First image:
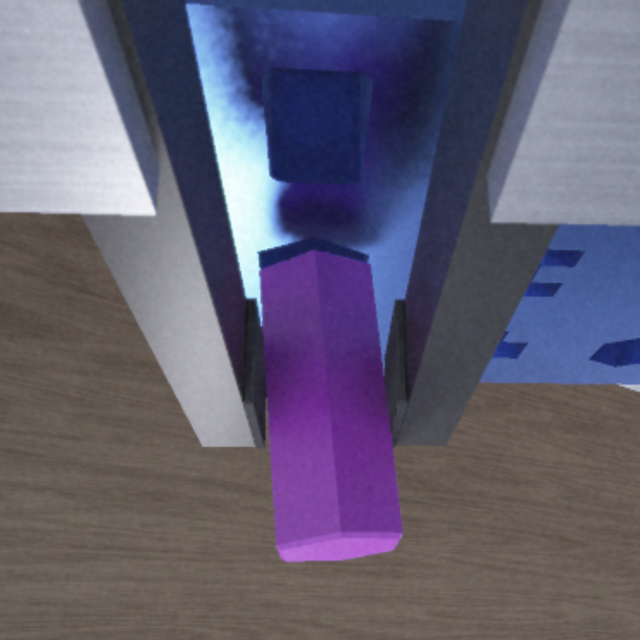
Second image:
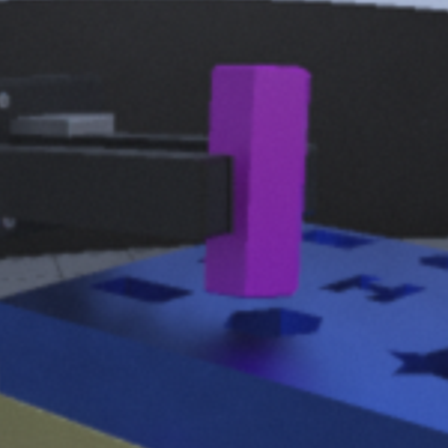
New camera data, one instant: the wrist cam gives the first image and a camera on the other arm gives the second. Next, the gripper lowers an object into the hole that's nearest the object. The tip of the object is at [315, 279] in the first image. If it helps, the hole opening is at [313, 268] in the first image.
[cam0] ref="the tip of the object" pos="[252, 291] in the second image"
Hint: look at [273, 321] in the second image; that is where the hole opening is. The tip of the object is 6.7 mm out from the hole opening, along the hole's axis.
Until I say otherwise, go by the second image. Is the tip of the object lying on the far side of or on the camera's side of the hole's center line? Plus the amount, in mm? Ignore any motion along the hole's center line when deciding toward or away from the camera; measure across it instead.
Far side, 5.1 mm
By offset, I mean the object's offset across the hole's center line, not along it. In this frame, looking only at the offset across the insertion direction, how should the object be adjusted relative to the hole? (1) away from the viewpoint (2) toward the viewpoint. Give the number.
2
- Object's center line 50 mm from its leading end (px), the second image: [260, 100]
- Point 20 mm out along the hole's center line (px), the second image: [276, 246]
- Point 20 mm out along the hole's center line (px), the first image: [312, 350]
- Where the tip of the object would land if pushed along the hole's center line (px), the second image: [251, 315]
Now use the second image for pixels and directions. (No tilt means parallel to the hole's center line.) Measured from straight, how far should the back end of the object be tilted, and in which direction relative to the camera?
6°, toward the camera
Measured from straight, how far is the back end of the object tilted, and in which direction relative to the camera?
6°, away from the camera
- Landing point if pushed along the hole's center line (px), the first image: [315, 251]
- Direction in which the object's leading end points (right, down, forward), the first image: [-0.11, -0.93, 0.34]
